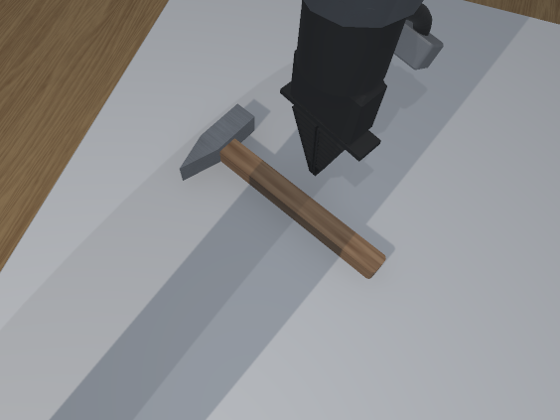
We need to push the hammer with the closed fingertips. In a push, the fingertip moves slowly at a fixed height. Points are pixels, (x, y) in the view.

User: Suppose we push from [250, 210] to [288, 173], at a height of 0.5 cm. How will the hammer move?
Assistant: It slides, and turns counterclockwise by about 30° (seen from above).
